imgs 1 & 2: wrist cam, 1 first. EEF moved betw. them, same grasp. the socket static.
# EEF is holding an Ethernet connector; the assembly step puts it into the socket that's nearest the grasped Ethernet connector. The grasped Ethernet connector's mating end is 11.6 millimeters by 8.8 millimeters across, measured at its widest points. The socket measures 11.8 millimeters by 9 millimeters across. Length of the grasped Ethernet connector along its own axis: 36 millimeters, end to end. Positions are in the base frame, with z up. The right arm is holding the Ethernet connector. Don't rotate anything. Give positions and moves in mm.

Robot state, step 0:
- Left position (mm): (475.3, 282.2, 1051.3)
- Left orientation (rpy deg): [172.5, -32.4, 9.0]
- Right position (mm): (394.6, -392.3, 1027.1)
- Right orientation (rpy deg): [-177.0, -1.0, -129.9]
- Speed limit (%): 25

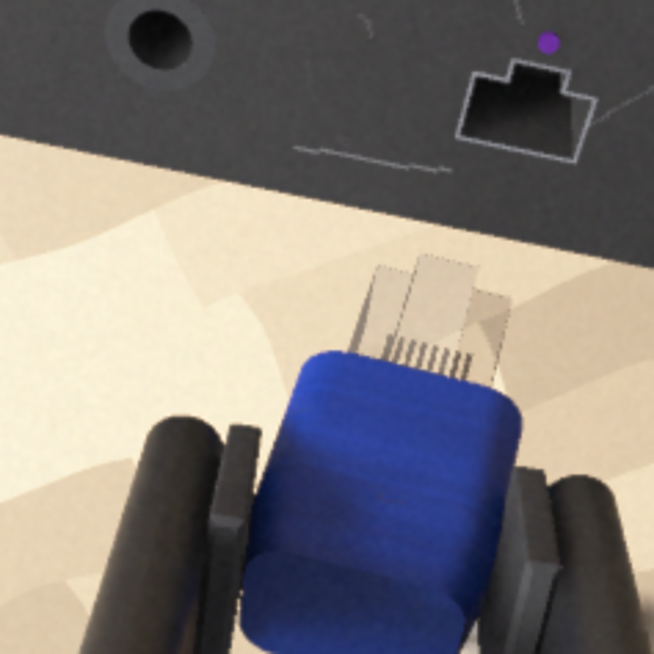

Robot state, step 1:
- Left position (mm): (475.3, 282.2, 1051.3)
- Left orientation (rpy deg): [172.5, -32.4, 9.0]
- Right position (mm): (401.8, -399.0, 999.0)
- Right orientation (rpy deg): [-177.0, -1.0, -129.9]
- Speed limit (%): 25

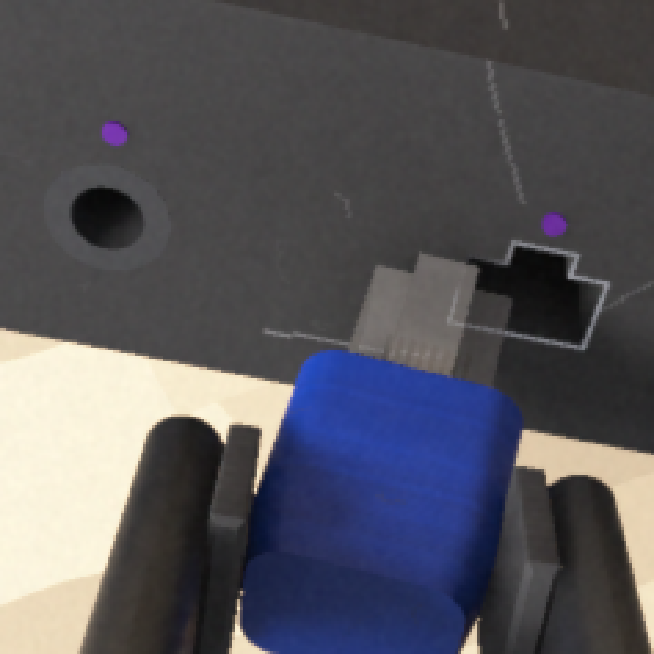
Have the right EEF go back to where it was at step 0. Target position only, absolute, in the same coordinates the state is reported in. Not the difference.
(394.6, -392.3, 1027.1)
